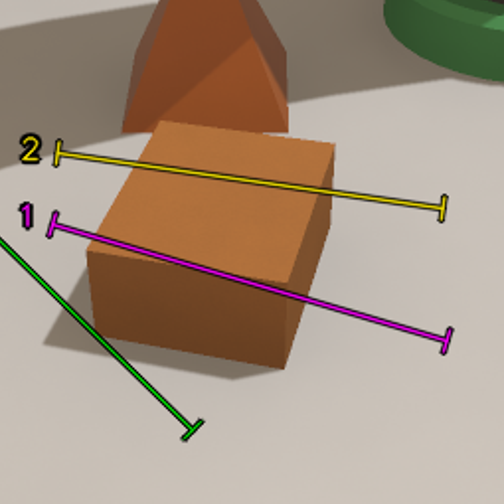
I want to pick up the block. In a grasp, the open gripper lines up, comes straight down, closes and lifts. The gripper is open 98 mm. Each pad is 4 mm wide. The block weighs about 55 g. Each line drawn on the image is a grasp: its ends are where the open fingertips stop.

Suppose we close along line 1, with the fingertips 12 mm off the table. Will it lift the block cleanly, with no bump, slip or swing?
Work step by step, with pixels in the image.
Open fingertips: [52, 224] and [446, 340]
Way in: clear.
The fingers overlap it by 13 mm from their tips.
Width at the pads: 46 mm
Once gripped, the pads press on it about 15° from head-on.
Weight: about 55 g
Center of mass: [218, 237], 12 mm horizontally from the middle of where it's gripped
The pads can hold that.
Answer: Yes
